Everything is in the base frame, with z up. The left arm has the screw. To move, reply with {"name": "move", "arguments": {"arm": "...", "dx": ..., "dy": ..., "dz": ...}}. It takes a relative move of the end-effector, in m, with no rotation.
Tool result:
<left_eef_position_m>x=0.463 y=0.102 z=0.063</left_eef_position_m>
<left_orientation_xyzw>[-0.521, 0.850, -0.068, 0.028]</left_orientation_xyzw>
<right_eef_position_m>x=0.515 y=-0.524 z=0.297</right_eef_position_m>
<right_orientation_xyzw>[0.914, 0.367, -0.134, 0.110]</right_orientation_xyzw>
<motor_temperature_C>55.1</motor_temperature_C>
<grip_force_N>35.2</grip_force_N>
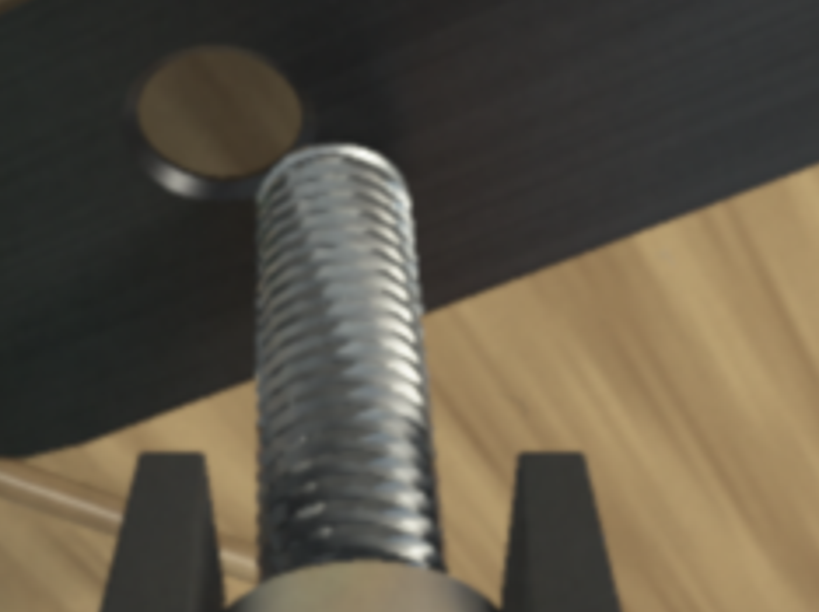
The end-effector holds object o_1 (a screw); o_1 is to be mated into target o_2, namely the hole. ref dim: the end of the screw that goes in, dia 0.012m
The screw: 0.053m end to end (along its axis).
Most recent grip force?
35.2 N

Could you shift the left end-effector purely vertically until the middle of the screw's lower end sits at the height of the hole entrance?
{"name": "move", "arguments": {"arm": "left", "dx": 0.000, "dy": 0.000, "dz": -0.001}}
